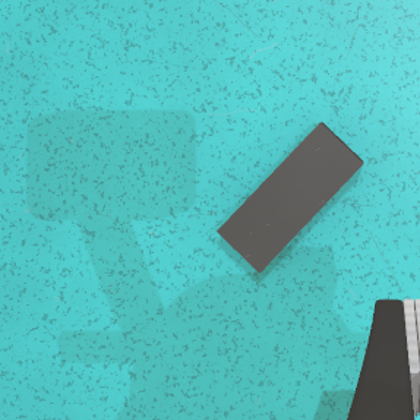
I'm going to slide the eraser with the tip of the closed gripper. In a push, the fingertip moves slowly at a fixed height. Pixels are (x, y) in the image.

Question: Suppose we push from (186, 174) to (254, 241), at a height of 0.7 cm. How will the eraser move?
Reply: It slides, and turns counterclockwise by about 40° (seen from above).
